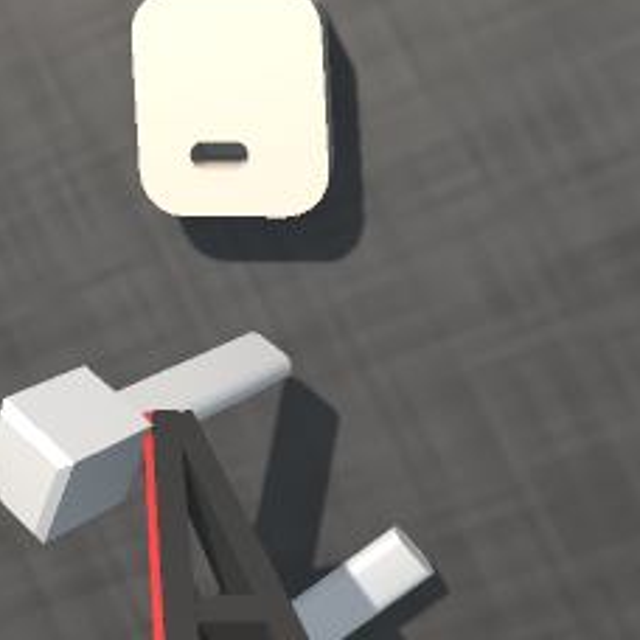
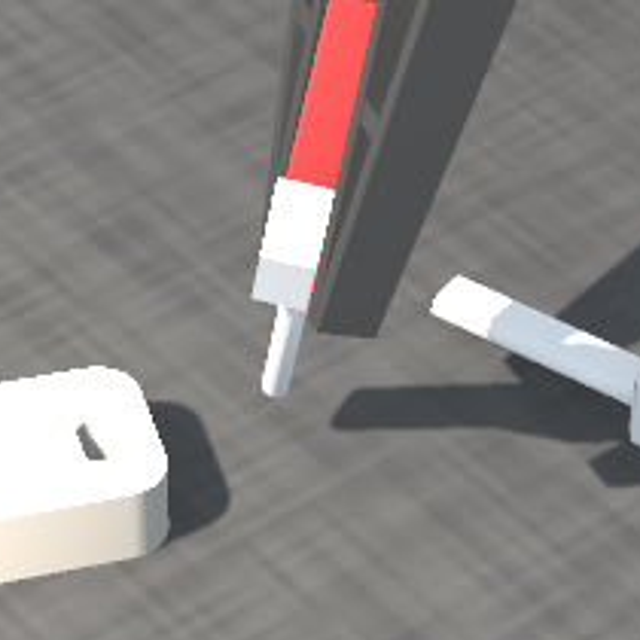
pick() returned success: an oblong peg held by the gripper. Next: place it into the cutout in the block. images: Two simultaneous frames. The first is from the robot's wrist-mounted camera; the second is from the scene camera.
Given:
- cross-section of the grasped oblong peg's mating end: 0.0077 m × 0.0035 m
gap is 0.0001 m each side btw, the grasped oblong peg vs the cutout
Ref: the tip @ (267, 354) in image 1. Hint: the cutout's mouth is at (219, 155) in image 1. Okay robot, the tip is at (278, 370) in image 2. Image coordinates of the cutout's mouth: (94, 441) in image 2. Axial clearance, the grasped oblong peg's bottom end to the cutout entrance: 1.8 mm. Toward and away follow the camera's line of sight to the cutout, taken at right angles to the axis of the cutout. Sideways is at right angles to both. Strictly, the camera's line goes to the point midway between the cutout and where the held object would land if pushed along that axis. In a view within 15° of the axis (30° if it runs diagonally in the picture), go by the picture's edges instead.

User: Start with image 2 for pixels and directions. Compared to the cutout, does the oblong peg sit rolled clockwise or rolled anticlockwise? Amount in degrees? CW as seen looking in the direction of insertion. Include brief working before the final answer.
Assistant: Across its tip, its midline runs from (265, 367) to (291, 373)
Matched to the cutout, that would run from (265, 373) to (291, 368)
So it's rolled about 26° clockwise
So: Clockwise, 26 degrees
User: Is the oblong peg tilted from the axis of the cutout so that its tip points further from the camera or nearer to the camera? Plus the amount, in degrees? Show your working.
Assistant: If it were straight, the oblong peg would be seen about 48° from end-on
It's seen about 22° from end-on
Its tail end leans 48 - 22 = 26° nearer to the camera, so its tip points further from the camera
So: Further, 26 degrees
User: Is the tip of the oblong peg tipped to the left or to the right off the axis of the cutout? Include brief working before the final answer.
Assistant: Tip at (278, 370)
30 mm back along its center line: (299, 282)
If it were straight, that would be at (279, 194)
The difference has a component of 16.7 px to the right
At about 7.86 px/mm, that's 16.7 / 7.86 = 2.1 mm
Its tail end leans asin(2.1 / 30) = 4° that way, so its tip points to the left
So: Left
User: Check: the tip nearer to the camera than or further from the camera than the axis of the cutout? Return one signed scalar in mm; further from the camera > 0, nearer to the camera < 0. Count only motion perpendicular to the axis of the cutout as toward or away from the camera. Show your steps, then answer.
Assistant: Image 2: tip at (278, 370), cutout at (94, 441)
Image 1: tip at (267, 354), cutout at (219, 155)
Let g be the gap along the axis, d the offset away from image 2's camera, and s the offset to the right in image 2
s ≈ 24.5 mm
In image 2 it looks 8.7 mm out along the axis: 0.73 g + 0.68 d - 0.02 s = 8.7
In image 1 it looks 20.3 mm across the axis (right is positive): 0.92 d + 0.39 s = 20.3
Solving: g = 1.7 mm, d = 11.7 mm
So: 11.7
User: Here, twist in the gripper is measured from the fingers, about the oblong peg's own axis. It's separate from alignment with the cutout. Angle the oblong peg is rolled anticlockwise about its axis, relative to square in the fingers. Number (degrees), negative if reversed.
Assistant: -26
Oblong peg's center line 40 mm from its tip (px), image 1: (68, 449)
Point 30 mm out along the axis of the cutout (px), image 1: (181, 209)
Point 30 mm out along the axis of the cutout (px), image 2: (87, 266)
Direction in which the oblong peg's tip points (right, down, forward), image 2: [-0.12, 0.27, 0.96]
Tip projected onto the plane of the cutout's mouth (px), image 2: (278, 380)
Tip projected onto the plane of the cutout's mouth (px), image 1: (268, 350)
